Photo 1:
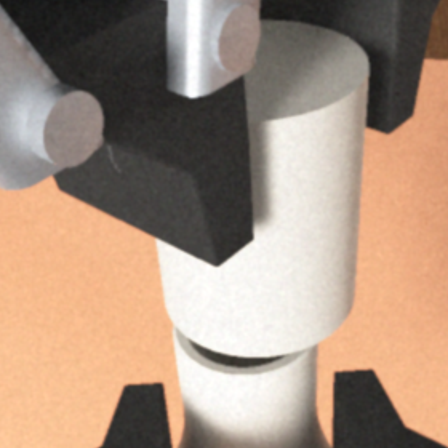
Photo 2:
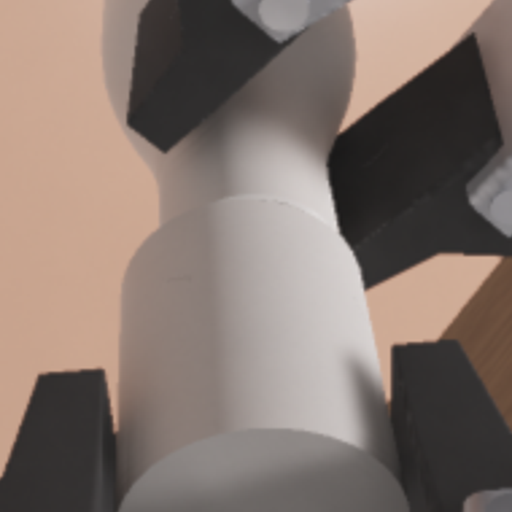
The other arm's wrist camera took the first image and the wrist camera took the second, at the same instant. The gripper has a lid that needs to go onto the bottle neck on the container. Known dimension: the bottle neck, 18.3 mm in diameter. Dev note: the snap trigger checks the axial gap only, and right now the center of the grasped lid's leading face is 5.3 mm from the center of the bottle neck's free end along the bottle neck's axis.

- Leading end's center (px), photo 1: (259, 291)
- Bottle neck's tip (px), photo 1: (245, 324)
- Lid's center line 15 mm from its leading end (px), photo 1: (254, 187)
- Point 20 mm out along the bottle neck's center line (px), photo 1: (237, 190)
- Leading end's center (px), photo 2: (241, 295)
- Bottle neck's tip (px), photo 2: (252, 272)
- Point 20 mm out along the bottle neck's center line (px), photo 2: (267, 414)
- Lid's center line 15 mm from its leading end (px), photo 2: (251, 406)
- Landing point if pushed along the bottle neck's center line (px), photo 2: (237, 262)
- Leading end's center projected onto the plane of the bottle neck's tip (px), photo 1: (260, 323)
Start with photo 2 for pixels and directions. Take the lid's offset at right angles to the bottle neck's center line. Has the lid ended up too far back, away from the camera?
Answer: No
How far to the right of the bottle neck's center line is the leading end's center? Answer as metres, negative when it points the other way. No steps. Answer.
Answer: -0.0013
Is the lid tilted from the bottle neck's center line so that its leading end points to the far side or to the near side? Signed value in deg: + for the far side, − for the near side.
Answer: -0.2
